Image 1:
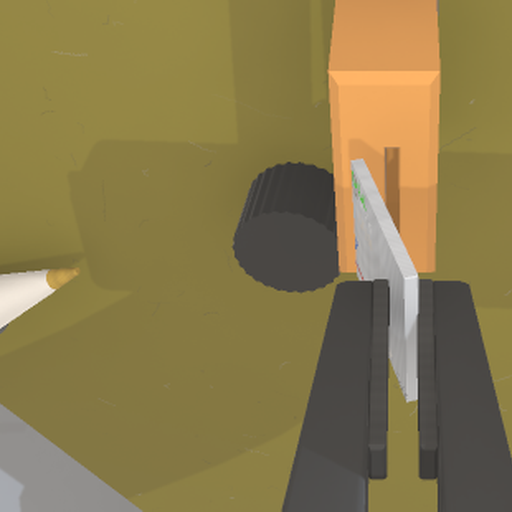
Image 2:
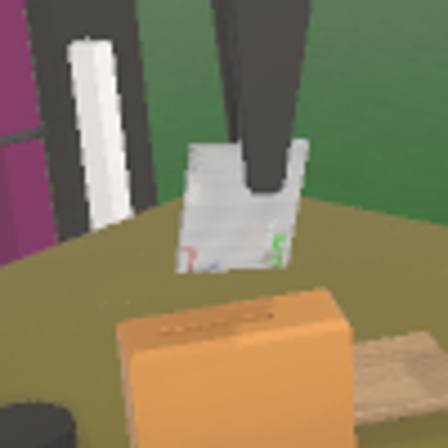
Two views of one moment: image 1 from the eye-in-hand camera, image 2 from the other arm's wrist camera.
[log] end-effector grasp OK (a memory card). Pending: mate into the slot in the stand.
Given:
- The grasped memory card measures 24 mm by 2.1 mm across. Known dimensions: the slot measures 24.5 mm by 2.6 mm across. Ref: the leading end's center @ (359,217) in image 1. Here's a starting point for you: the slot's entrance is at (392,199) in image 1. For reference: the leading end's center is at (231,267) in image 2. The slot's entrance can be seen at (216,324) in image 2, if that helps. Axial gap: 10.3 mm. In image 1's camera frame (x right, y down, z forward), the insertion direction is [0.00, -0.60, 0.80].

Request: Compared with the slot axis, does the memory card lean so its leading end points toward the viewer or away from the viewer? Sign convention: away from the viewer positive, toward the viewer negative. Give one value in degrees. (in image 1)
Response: 8
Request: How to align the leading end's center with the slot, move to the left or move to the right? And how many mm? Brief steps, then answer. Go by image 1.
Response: Leading end at (359,217), slot at (392,199)
Gap along the axis ≈ 10.3 mm
Pushed straight in, it lands at (361,178)
Its miss has a component of 31.4 px to the left
Scale that way ≈ 5.5 px/mm
Offset = 31.4 / 5.5 = 5.7 mm
Final answer: 5.7 mm right
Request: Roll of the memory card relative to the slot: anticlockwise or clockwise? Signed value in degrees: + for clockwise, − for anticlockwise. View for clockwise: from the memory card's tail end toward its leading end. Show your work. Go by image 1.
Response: Across its leading end, its midline runs from (353,218) to (365,216)
Matched to the slot, that would run from (353,218) to (365,216)
So it's rolled about 0°
Final answer: 0
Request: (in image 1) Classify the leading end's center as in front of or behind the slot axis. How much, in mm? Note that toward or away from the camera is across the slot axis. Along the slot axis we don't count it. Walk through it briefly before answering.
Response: Image 1: leading end at (359,217), slot at (392,199)
Image 2: leading end at (231,267), slot at (216,324)
Let g be the gap along the axis, d the offset away from image 1's camera, and s the offset to the right in image 1
s ≈ -5.7 mm
In image 1 it looks 3.1 mm out along the axis: 0.67 g + 0.74 d + 0.02 s = 3.1
In image 2 it looks 12.0 mm out along the axis: 0.89 g - 0.06 d - 0.45 s = 12.0
Solving: g = 10.3 mm, d = -5.0 mm
Final answer: 5.0 mm in front
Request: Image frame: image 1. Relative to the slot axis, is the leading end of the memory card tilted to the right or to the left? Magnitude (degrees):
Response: 16 degrees left
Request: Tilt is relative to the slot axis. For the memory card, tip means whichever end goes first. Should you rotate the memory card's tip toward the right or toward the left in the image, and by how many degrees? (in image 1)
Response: Toward the right, 16°
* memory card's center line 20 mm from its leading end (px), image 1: (390,290)
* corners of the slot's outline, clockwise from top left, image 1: (384,148), (399,148), (399,247), (385,247)
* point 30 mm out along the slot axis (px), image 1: (390,326)
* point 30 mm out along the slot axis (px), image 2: (206,194)
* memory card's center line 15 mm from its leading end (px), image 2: (239,211)
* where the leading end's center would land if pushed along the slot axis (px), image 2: (234,309)
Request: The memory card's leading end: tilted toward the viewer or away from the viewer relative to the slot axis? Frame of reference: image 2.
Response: away
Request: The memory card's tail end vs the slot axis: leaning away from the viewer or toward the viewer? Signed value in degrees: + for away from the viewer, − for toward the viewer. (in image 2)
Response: -15
